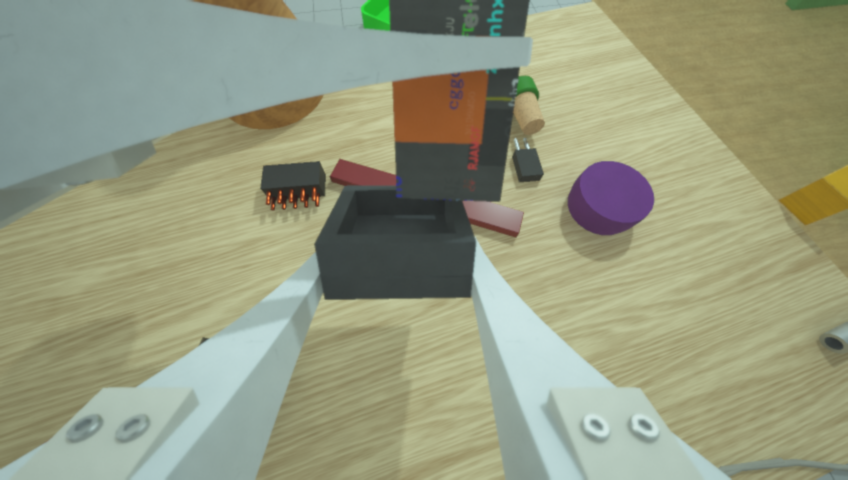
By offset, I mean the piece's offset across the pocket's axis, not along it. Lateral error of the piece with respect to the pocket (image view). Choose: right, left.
Right
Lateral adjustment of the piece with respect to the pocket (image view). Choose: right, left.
Left
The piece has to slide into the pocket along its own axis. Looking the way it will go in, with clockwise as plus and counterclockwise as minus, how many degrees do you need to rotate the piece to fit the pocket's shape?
-6°
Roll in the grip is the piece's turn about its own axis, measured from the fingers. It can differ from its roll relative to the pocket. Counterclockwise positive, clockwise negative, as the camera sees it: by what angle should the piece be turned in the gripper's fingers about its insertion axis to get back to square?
23°
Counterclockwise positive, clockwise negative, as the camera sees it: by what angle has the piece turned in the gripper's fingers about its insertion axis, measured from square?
-23°
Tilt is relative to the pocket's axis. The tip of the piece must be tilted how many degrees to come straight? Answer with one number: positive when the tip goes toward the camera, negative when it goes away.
+2°
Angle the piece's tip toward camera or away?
toward
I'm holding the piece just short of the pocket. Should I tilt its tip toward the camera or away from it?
Toward the camera.
